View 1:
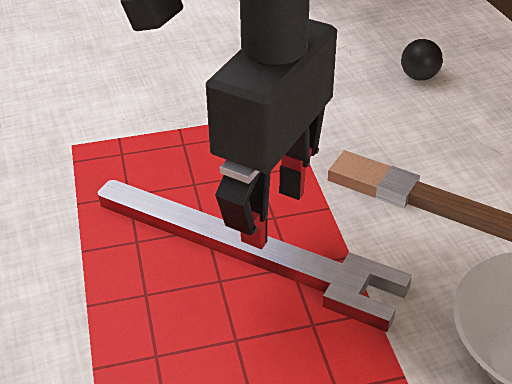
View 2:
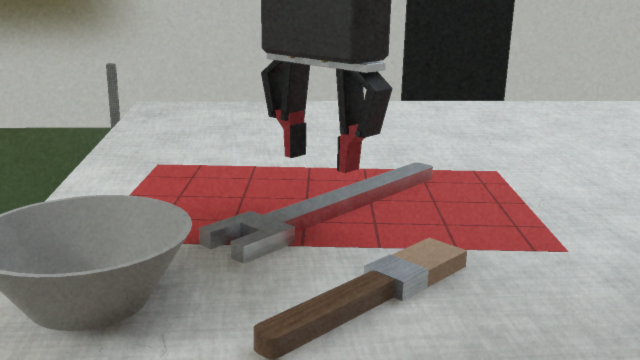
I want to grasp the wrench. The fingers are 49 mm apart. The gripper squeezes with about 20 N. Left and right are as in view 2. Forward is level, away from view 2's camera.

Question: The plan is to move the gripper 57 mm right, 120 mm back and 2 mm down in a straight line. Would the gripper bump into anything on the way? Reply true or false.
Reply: false
